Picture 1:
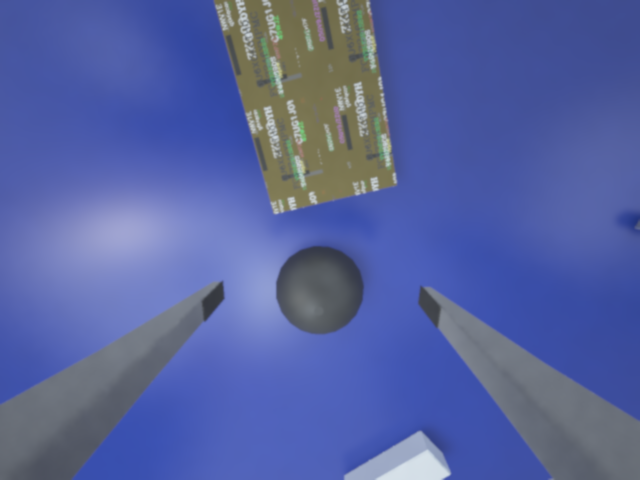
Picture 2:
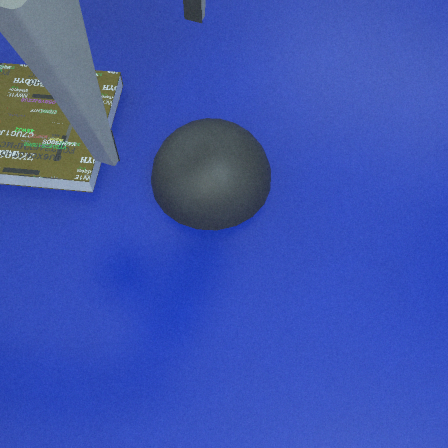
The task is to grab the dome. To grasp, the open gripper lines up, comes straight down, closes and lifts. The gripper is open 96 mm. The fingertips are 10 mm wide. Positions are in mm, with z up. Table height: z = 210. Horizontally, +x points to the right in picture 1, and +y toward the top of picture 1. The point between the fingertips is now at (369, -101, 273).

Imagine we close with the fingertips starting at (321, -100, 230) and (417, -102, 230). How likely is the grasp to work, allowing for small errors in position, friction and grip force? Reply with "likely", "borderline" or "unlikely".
unlikely
